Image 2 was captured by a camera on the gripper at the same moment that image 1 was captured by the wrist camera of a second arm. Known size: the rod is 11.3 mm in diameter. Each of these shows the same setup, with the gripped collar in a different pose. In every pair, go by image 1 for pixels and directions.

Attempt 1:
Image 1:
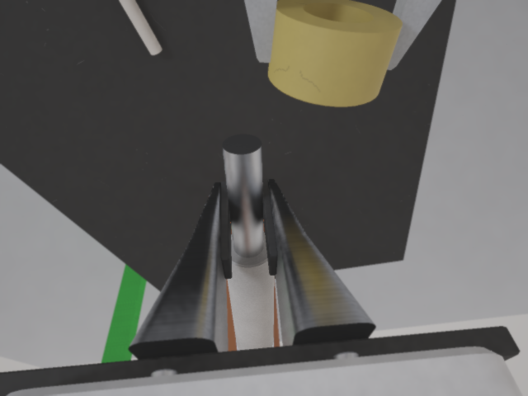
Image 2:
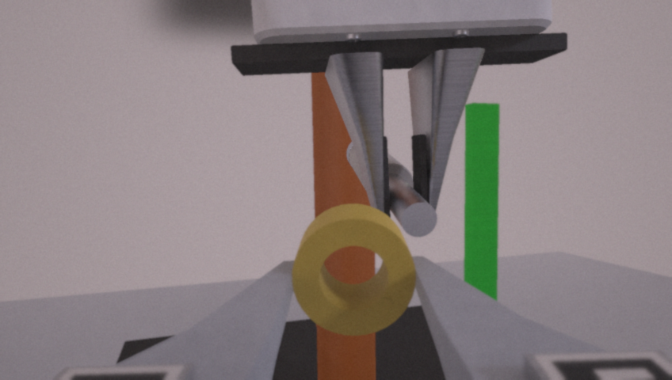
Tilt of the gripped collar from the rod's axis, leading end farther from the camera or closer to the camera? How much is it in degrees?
farther, 3 degrees
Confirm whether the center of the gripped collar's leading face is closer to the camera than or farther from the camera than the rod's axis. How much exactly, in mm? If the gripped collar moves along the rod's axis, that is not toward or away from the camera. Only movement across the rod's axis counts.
farther, 6.8 mm
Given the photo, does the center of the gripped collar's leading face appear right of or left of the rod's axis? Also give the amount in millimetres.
right, 22.0 mm
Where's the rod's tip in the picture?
(242, 143)
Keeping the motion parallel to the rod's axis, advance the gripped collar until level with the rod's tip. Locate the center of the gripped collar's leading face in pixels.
(317, 133)
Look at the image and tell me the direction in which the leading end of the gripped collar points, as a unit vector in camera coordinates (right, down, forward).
[-0.09, 0.73, 0.68]

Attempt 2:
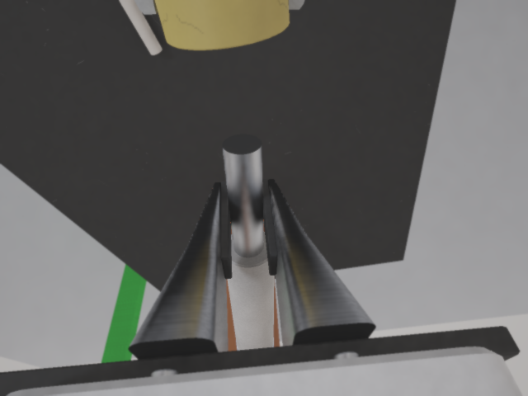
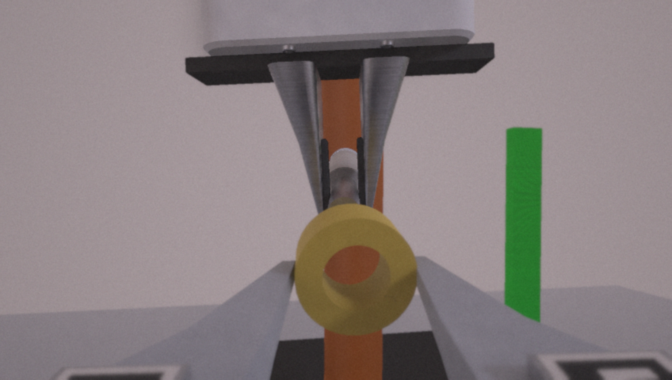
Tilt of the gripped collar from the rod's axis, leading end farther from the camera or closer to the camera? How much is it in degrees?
0 degrees
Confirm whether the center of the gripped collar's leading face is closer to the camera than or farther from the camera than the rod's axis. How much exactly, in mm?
farther, 5.1 mm
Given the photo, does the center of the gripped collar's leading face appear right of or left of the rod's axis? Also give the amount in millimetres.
left, 1.5 mm
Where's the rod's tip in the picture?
(242, 143)
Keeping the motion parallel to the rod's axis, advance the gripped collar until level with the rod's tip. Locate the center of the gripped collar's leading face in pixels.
(236, 135)
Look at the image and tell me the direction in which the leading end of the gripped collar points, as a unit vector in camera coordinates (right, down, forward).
[0.11, 0.75, 0.65]

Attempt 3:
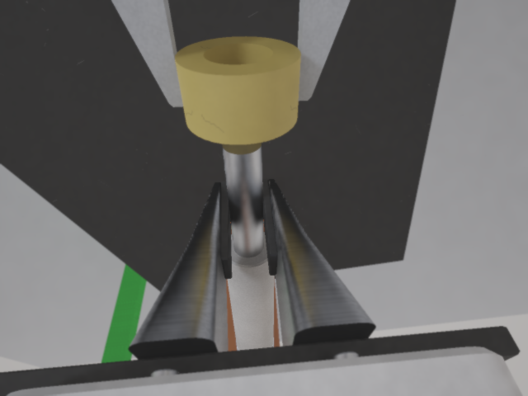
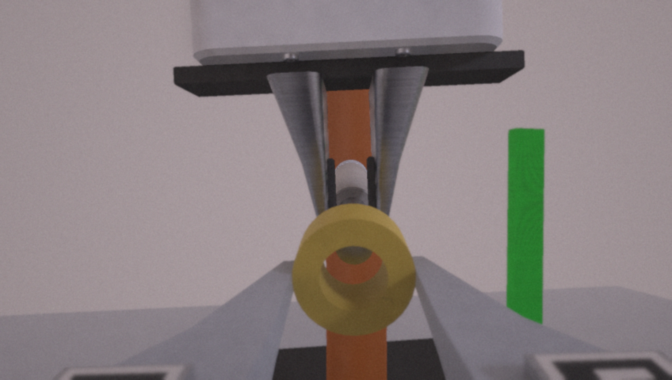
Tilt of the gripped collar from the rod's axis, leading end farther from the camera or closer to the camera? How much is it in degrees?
0 degrees
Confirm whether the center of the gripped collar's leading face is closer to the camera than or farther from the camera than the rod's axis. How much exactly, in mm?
0.0 mm
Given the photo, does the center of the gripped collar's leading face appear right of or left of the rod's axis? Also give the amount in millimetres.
right, 0.5 mm
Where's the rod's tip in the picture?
(242, 143)
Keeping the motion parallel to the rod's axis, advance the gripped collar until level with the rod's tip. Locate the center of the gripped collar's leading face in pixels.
(243, 143)
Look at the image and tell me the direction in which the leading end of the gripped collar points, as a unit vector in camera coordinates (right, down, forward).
[0.01, 0.76, 0.65]

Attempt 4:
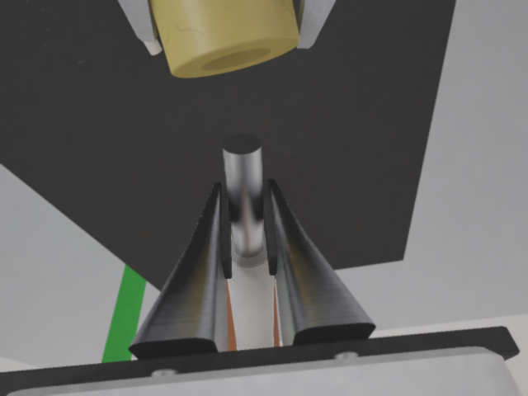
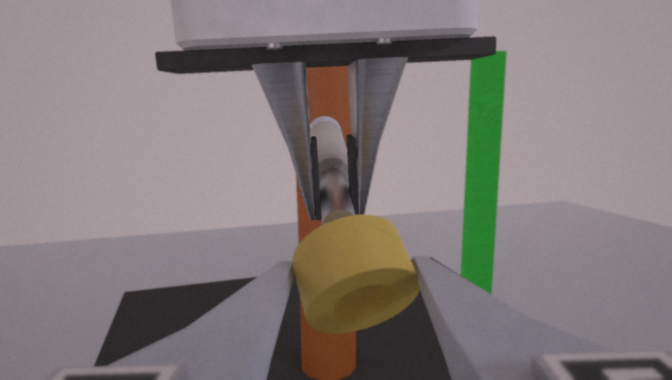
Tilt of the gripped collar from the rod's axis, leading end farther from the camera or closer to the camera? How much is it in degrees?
closer, 27 degrees
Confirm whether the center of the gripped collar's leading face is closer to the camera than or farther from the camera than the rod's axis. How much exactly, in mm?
closer, 4.3 mm
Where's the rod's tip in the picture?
(242, 143)
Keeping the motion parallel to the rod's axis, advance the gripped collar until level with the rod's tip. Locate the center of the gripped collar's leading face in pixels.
(242, 152)
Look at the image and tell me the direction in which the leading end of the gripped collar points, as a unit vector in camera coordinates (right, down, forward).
[0.24, 0.94, 0.24]

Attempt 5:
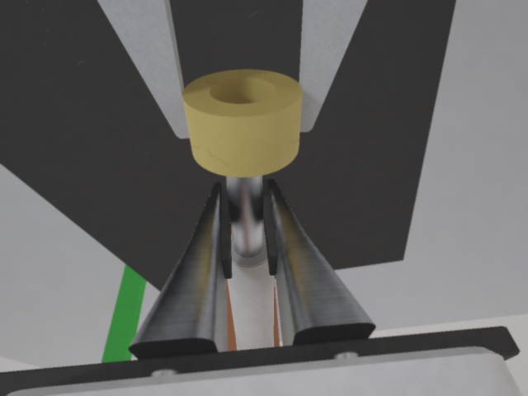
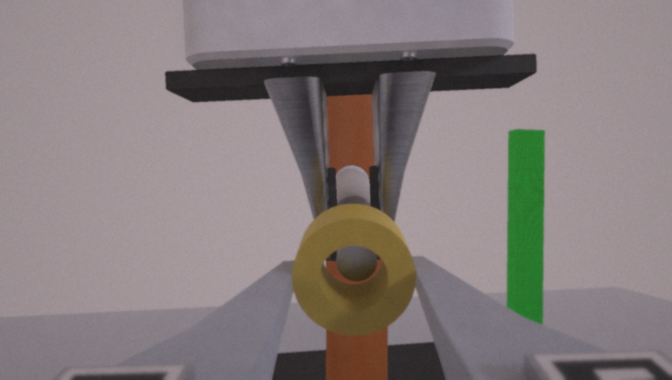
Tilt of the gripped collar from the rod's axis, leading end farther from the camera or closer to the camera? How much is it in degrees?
0 degrees
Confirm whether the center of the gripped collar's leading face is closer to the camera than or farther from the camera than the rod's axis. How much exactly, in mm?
closer, 1.9 mm
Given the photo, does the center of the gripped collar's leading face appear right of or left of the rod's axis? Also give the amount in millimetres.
right, 1.0 mm
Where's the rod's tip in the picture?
(242, 143)
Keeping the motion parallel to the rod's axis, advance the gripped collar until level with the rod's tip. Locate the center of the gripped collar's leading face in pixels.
(245, 147)
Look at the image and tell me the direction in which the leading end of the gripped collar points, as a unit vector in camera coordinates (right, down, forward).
[0.01, 0.76, 0.65]

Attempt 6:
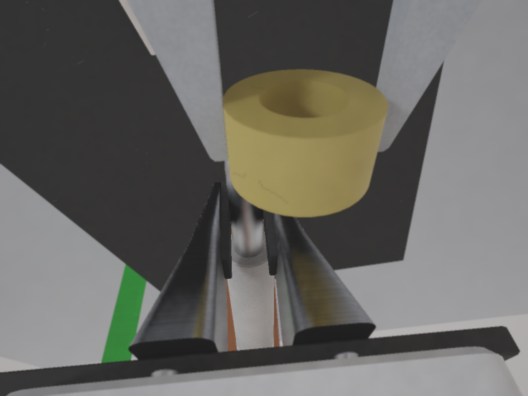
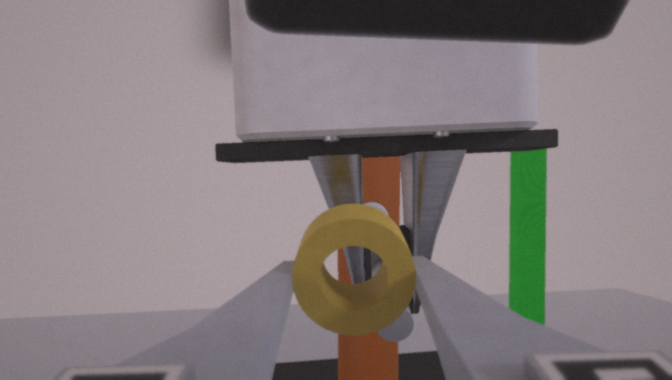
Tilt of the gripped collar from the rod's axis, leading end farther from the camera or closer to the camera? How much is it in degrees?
0 degrees
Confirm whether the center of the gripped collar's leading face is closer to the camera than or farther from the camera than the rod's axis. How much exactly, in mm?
closer, 23.7 mm
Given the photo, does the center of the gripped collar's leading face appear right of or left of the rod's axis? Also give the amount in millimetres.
right, 13.9 mm
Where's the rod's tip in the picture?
(242, 143)
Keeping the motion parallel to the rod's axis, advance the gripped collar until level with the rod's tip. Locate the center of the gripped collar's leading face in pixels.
(296, 196)
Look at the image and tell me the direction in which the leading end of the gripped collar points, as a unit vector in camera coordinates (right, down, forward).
[0.01, 0.76, 0.65]
